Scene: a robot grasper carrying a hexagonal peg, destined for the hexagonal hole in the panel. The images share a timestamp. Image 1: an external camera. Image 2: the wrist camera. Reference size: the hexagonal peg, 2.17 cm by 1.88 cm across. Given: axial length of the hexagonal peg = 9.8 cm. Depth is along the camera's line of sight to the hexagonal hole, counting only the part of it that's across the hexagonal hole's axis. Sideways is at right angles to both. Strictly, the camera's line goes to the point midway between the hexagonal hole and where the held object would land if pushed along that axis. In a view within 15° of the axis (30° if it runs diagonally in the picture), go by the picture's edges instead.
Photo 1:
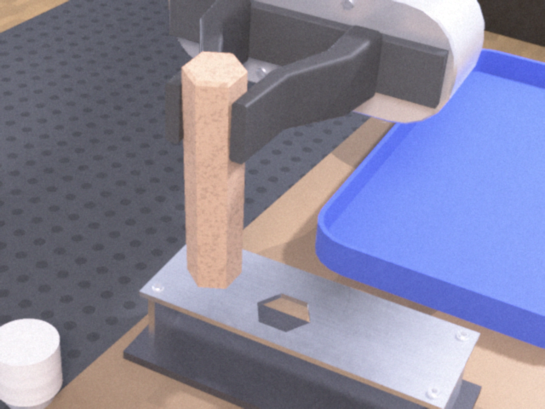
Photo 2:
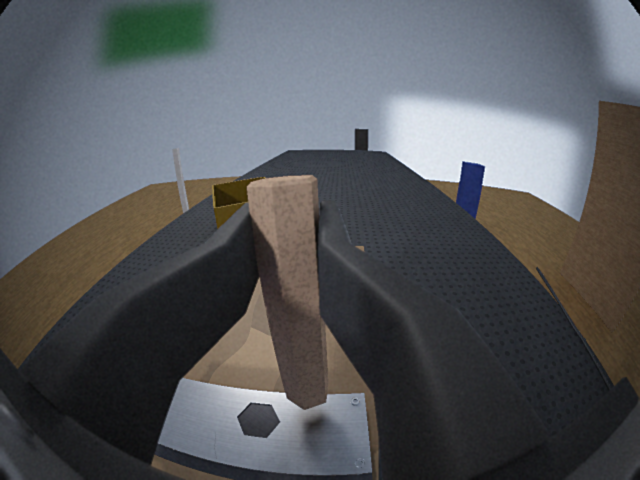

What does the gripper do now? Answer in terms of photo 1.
Swing the hexagonal peg's rear end 8.4° away from the camera, pivoting on its bottom. Twist it 23.7° clockwise, as seen from its rear end. Move the hexagonal peg 28.7 mm right and 1.8 mm towards the camera. Then slide it straight in.

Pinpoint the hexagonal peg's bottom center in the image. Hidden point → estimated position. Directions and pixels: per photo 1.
x=214, y=272

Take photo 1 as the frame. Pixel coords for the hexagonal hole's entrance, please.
x=283, y=312

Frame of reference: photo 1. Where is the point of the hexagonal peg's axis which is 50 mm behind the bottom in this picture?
x=214, y=177

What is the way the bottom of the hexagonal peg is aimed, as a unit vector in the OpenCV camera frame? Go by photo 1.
[-0.04, 0.73, 0.68]

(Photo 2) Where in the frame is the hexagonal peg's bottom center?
x=308, y=393

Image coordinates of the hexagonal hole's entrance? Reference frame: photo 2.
x=258, y=419

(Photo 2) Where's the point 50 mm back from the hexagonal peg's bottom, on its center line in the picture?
x=296, y=314

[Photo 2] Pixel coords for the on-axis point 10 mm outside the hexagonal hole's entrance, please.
x=254, y=412

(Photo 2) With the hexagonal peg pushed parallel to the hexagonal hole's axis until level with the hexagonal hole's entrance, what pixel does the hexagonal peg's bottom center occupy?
x=309, y=406

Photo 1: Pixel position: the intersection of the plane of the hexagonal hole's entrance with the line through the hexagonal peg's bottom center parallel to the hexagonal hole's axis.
x=213, y=304
